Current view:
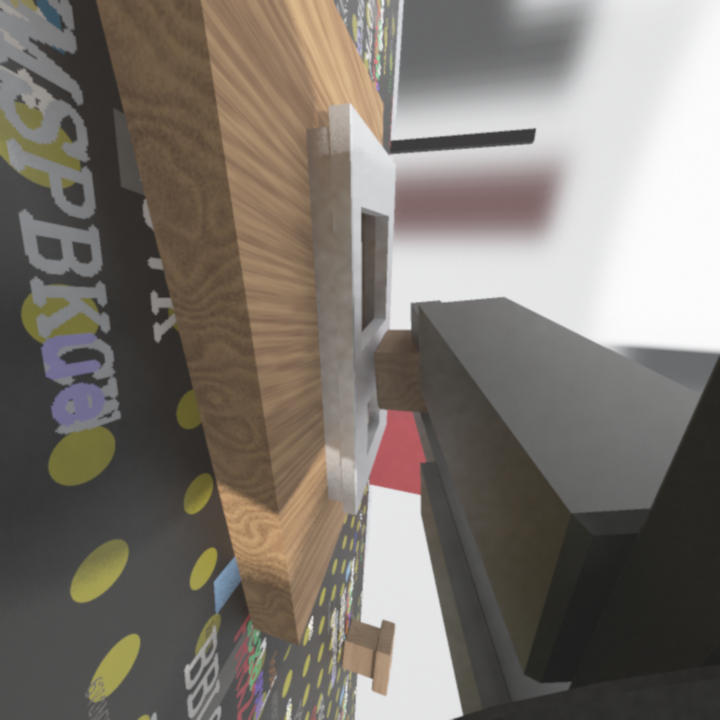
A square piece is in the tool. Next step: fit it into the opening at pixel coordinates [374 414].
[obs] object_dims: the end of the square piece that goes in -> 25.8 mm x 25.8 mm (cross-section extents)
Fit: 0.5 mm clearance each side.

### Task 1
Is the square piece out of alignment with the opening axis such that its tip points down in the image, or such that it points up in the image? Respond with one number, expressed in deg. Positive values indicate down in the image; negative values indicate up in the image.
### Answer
4

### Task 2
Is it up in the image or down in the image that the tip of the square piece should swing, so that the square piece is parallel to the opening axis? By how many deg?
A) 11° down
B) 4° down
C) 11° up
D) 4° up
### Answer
D

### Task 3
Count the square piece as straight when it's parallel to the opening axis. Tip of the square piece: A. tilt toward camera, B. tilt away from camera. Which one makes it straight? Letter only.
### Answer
A

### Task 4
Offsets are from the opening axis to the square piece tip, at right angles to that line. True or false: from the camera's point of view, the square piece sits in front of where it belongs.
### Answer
True

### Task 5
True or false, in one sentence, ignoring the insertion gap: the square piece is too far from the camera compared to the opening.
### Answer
False, it is not too far from the camera.
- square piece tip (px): (381, 367)
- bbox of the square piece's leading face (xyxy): [373, 332, 387, 405]
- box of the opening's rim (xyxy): [367, 377, 380, 456]
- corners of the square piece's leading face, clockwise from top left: (384, 332), (387, 378), (377, 405), (373, 353)
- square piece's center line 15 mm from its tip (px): (416, 368)
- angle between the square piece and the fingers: 75°
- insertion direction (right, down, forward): [-0.96, -0.10, 0.25]
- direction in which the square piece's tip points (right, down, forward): [-0.96, -0.03, 0.28]
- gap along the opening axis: 3 mm
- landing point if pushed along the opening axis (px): (374, 366)
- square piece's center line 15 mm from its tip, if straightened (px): (416, 371)
